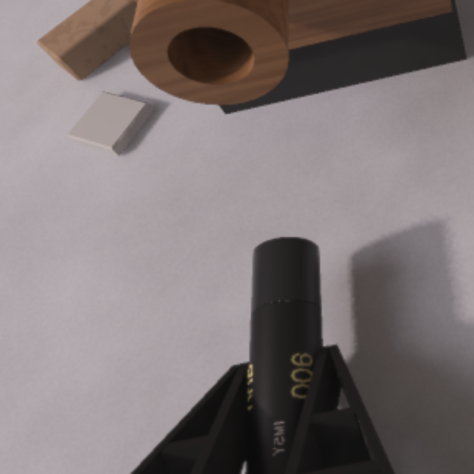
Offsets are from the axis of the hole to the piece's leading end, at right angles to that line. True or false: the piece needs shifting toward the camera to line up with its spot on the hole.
True

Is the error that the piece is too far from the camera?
Yes

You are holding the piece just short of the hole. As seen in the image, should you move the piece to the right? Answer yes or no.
No

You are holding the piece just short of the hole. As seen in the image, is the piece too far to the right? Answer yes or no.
Yes
